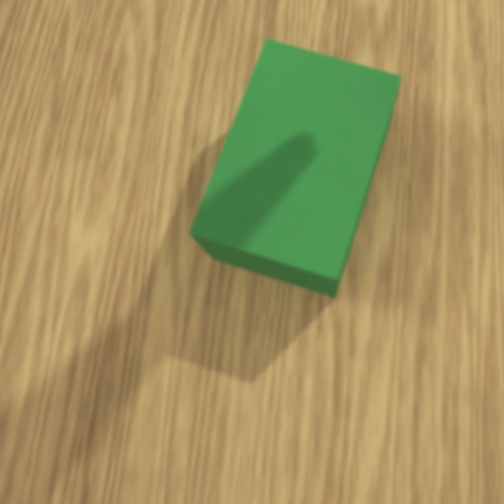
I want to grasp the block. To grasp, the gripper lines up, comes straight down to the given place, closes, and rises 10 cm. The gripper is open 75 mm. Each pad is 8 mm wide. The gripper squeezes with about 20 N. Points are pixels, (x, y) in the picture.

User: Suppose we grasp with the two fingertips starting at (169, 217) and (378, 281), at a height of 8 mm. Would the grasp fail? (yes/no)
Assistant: no
